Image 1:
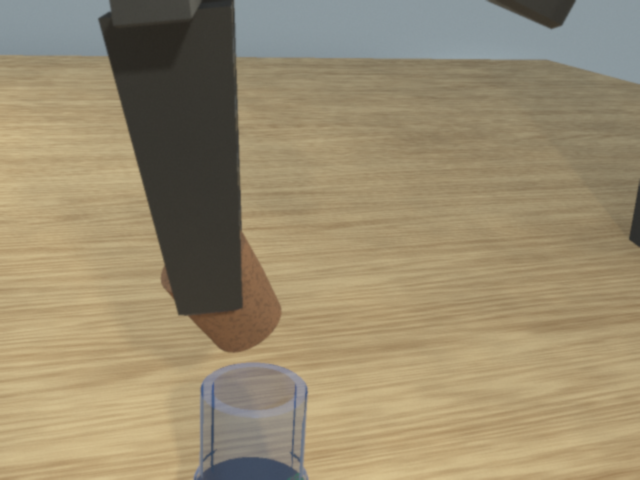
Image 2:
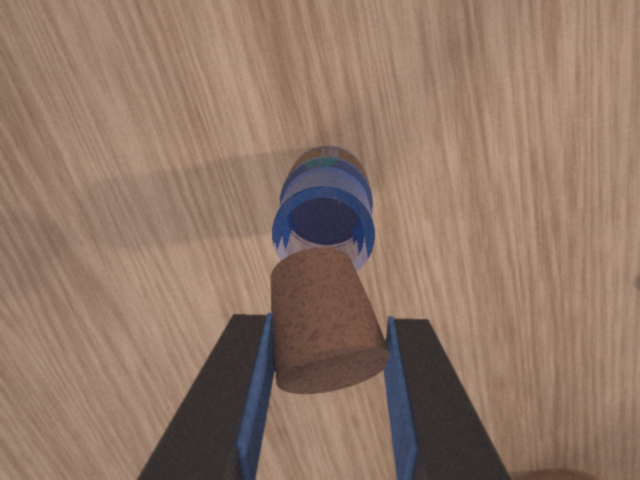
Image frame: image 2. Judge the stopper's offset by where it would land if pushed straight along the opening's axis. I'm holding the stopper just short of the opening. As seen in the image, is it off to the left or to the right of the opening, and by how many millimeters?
To the left, 1.8 mm
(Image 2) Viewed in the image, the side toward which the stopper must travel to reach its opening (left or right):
Right
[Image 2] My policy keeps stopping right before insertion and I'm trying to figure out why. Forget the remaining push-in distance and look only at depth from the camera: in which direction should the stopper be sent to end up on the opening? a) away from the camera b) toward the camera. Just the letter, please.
b
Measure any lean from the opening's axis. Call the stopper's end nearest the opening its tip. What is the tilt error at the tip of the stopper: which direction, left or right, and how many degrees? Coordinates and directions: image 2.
Left, 16°
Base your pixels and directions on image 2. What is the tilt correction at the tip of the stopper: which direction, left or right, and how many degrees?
Right, 16°
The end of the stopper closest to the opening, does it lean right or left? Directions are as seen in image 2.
It leans left.
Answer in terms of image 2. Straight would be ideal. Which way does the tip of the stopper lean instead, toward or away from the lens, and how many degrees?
Toward the lens, 29°
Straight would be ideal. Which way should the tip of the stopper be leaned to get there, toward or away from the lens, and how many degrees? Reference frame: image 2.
Away from the lens, 29°
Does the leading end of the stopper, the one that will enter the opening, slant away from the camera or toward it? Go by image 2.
toward
